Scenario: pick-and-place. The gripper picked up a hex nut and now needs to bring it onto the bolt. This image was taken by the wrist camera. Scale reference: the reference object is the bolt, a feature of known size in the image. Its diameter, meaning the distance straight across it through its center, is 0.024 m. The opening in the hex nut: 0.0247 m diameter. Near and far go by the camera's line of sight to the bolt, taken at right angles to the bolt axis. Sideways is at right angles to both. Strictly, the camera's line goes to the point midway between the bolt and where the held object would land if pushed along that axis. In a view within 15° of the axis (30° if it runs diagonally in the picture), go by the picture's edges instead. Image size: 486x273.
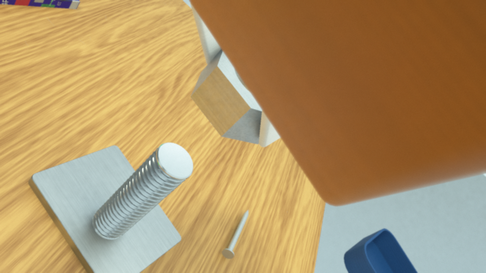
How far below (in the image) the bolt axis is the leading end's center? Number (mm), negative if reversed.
-0.4
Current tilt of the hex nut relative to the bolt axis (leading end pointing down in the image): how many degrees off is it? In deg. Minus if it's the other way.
1
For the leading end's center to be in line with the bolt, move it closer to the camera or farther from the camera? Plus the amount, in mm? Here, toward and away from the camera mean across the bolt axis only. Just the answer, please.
0.8 mm closer
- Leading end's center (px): [228, 108]
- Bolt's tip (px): [176, 159]
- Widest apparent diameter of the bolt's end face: 40 px
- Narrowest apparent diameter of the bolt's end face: 28 px
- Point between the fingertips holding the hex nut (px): [248, 93]
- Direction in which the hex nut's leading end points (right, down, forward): [-0.62, 0.57, 0.54]
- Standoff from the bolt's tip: 46.6 mm
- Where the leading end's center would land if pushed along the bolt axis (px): [176, 158]
